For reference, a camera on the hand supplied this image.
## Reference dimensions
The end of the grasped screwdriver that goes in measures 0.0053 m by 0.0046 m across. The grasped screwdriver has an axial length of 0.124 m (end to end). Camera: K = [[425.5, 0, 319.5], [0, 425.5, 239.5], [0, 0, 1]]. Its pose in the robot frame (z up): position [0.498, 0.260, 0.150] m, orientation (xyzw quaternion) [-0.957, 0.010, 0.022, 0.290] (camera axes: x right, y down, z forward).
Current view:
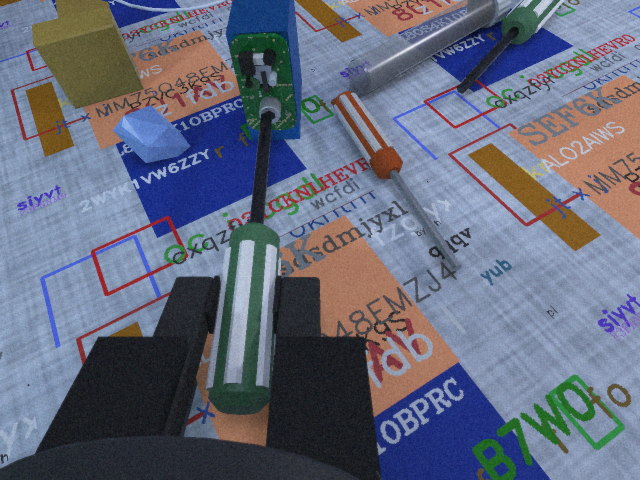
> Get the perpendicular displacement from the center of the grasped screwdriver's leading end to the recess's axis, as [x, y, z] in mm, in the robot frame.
[1.1, 0.0, -0.8]
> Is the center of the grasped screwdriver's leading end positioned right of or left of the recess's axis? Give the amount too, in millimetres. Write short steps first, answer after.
Leading end at [266, 116], recess at [269, 115]
Gap along the axis ≈ 1.2 mm
Pushed straight in, it lands at [266, 114]
Its miss has a component of 2.9 px left
Scale that way ≈ 2.26 px/mm
Offset = 2.9 / 2.26 = 1.3 mm
=> left, 1.3 mm
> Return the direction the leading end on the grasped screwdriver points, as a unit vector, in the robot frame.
[0.00, 1.00, 0.00]
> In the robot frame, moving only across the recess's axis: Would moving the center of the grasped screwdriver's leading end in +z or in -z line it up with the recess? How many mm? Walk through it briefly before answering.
Move right ≈ 1.3 mm, along [0.98, 0.00, -0.22]
Move away from the camera ≈ 0.5 mm, along [-0.22, 0.00, -0.98]
z: 1.3 × -0.22 + 0.5 × -0.98 = -0.8 mm
=> -z, 0.8 mm
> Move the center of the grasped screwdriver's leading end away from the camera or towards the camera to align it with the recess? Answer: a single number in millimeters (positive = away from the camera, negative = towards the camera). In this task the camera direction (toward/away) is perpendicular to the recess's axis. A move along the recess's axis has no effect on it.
0.5
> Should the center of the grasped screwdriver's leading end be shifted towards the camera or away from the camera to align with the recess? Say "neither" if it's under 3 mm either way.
neither
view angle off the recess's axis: 40°
